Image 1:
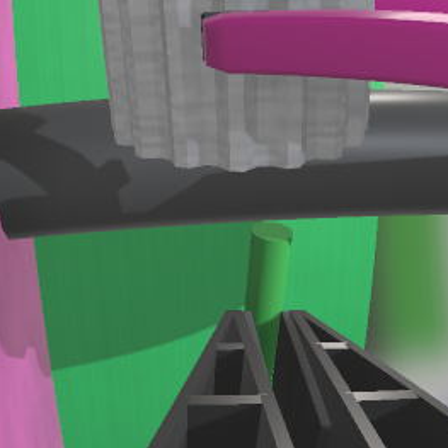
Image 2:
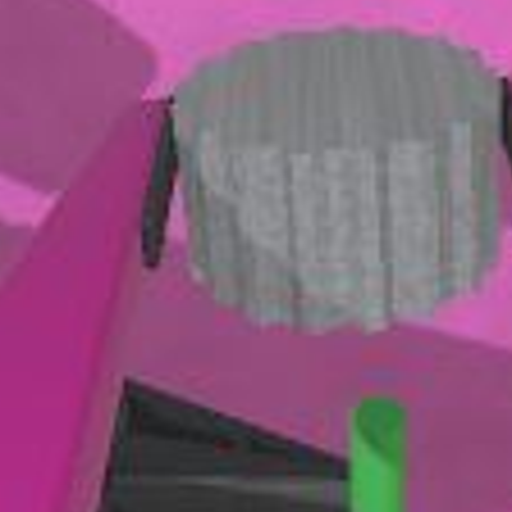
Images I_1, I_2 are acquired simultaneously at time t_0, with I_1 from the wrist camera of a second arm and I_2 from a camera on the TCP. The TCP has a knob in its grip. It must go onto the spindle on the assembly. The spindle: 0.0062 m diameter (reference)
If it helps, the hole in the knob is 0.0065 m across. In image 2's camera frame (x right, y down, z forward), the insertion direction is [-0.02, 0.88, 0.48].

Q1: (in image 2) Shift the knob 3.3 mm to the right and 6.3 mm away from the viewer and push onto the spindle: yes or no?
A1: No. That move goes the wrong way. Tilt the knob's back end 3° to the right and 4° toward the viewer, pivoting on its leading end. Shift the knob 3.3 mm to the right and 6.3 mm toward the viewer. Then slide it straight on.

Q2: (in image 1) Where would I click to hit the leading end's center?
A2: (239, 121)

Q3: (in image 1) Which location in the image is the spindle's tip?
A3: (272, 231)

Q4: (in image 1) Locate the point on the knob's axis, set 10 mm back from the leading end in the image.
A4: (237, 46)

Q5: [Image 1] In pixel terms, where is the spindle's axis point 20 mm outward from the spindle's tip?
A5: (284, 100)

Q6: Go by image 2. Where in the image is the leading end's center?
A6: (347, 248)

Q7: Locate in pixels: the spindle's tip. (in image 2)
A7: (378, 413)

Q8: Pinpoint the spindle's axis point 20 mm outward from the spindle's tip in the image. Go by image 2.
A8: (379, 263)

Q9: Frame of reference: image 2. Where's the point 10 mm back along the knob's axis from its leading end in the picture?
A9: (342, 164)

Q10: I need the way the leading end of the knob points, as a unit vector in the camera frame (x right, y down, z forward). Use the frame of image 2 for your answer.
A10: [0.02, 0.91, 0.41]

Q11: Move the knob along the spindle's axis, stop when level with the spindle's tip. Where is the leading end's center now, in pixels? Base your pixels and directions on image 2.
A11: (348, 377)

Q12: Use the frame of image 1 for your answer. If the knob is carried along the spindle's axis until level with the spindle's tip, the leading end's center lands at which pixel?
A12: (232, 240)

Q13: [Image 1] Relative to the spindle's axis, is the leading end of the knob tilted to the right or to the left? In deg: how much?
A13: 4° right

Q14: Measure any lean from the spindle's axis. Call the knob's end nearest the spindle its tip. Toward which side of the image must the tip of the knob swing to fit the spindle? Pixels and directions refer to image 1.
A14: Left
